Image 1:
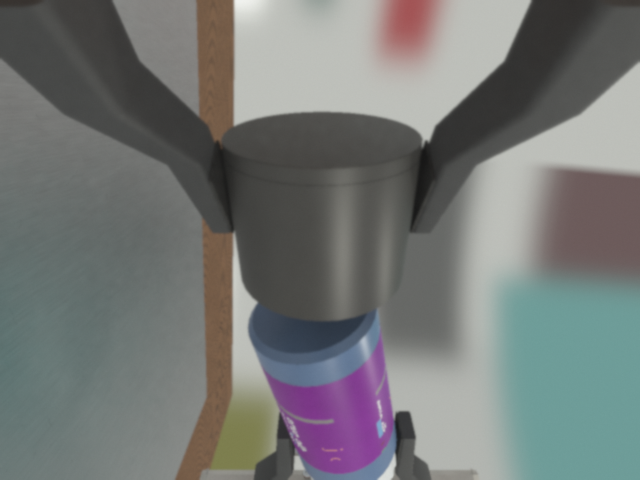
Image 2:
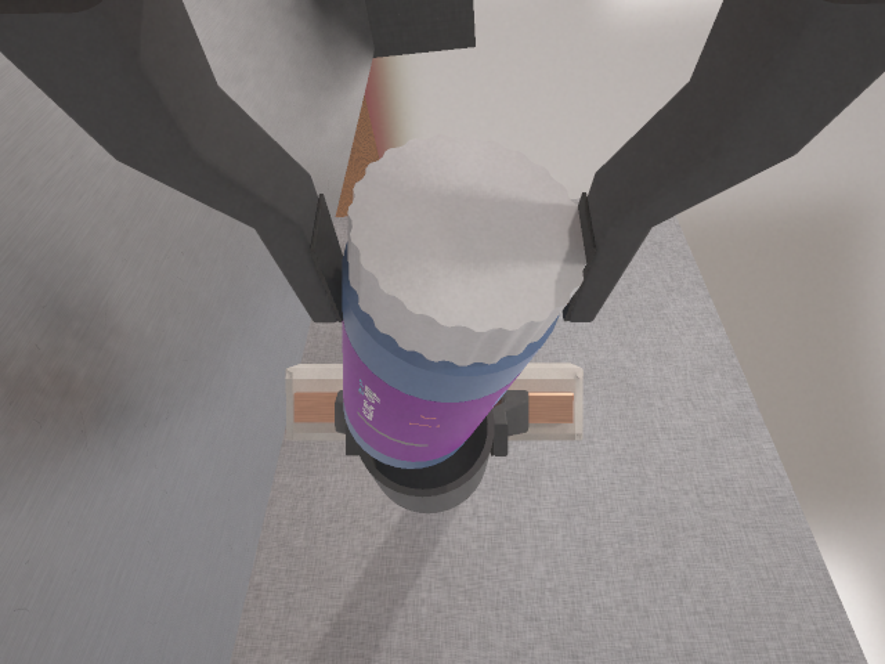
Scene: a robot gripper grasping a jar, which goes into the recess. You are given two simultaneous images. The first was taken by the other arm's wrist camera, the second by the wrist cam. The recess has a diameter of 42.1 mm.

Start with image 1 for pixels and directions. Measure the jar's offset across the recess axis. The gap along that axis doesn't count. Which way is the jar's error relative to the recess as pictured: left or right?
Left
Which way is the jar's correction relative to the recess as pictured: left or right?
Right
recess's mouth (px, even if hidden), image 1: [321, 263]
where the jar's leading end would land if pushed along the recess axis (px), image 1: [309, 268]
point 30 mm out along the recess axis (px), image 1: [321, 336]
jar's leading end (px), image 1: [310, 306]
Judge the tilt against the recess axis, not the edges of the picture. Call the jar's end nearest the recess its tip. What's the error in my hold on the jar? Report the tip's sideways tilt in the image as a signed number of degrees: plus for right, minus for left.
-11°
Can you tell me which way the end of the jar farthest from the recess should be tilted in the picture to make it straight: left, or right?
Left
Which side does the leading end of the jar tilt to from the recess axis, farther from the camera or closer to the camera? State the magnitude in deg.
0 deg
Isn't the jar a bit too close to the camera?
Yes
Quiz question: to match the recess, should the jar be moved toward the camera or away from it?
Away from it
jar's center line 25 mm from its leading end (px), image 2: [421, 372]
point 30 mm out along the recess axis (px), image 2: [418, 392]
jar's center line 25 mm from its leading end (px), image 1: [325, 359]
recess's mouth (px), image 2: [424, 423]
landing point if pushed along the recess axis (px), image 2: [413, 417]
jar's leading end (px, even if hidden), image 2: [410, 403]
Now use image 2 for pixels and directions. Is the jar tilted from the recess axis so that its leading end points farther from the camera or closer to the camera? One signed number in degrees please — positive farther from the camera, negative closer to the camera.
2
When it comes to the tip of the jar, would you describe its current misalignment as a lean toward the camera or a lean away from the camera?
Away
